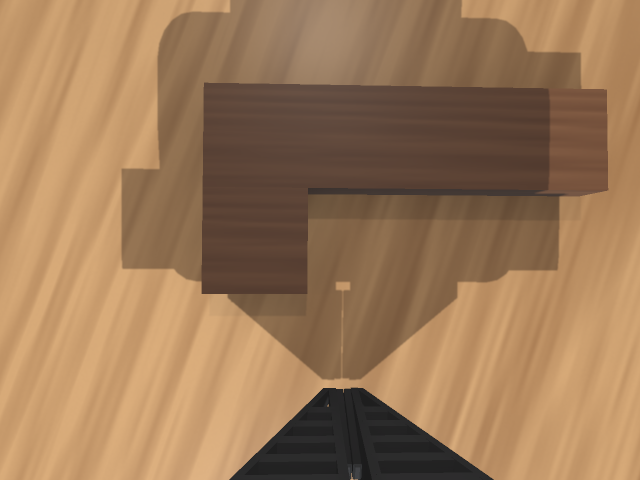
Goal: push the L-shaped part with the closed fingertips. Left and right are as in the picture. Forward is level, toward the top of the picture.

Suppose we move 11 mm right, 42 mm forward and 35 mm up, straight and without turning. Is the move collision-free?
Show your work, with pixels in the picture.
Path of the gripper's tip: (342, 394) to (418, 231)
Height above the table: 5 mm to 39 mm
Nothing is in the way.
Answer: Yes
